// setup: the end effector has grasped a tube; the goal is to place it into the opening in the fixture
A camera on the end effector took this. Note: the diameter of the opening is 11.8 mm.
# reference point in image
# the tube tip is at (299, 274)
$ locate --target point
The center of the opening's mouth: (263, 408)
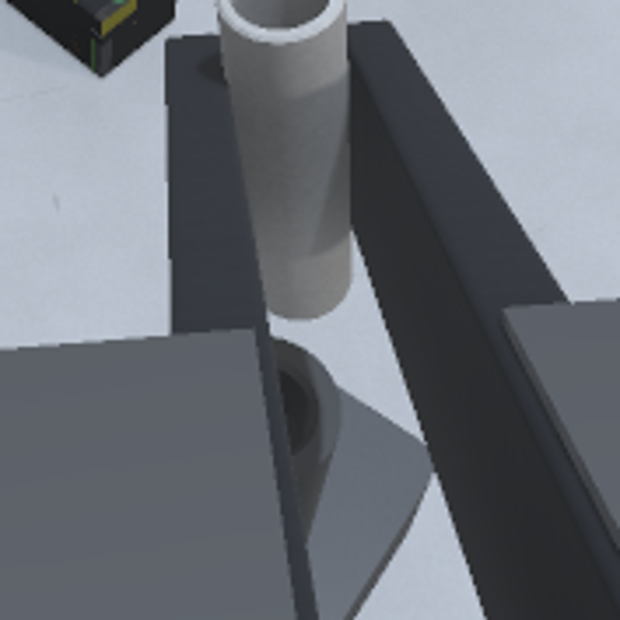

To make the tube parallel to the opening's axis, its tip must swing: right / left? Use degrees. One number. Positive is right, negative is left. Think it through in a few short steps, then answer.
Tip at (299, 274)
30 mm back along its center line: (287, 101)
If it were straight, that would be at (333, 110)
The difference has a component of 46.9 px left
At about 11.28 px/mm, that's 46.9 / 11.28 = 4.2 mm
Its back end leans asin(4.2 / 30) = 8° that way, so its tip points right
=> -8
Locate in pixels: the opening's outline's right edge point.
(311, 418)
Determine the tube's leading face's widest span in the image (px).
104 px
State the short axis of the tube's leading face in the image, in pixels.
90 px
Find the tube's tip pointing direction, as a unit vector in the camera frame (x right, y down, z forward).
[0.08, 0.65, 0.76]
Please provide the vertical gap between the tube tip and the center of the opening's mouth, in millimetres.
34.2 mm
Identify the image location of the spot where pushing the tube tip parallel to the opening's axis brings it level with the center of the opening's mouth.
(271, 412)
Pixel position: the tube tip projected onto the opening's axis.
(290, 269)
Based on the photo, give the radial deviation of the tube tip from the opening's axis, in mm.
1.1 mm
